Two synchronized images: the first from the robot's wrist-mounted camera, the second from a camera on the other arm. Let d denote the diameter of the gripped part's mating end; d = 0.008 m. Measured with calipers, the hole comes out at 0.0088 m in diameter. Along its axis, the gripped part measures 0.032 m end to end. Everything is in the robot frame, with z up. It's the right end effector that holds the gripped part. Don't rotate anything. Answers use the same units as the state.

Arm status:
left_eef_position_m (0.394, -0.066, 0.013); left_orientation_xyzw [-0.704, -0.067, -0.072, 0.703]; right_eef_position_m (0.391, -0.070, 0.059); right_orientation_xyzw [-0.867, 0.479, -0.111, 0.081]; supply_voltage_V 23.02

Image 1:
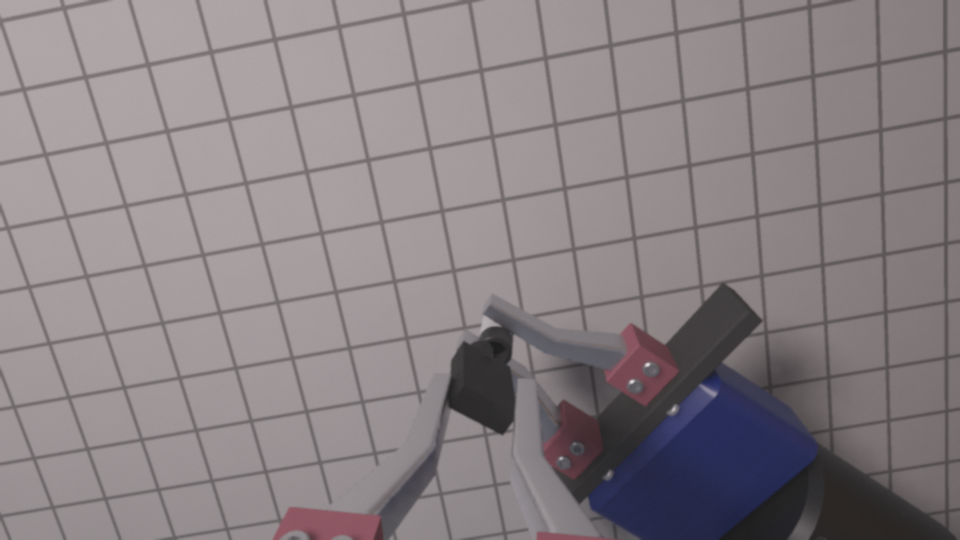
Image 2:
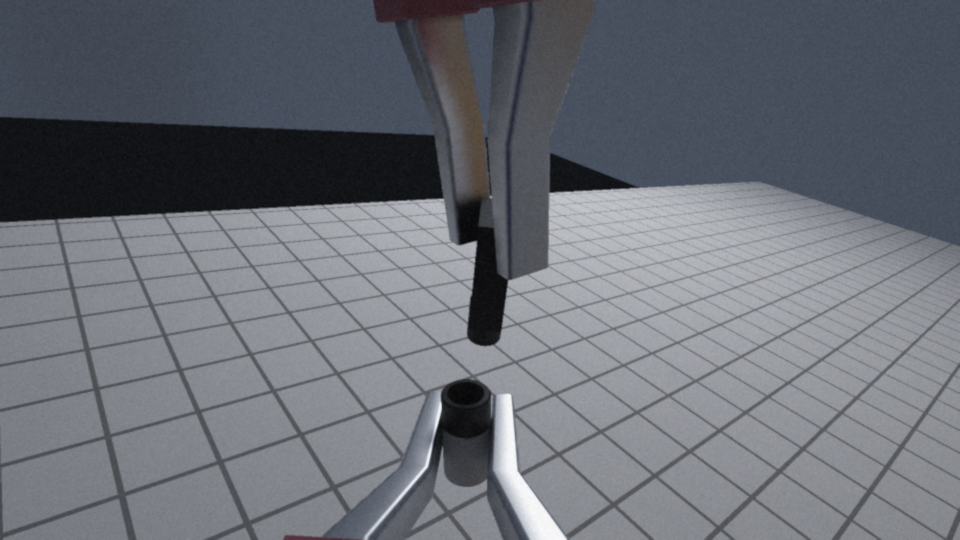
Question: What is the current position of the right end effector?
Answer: (0.391, -0.070, 0.059)
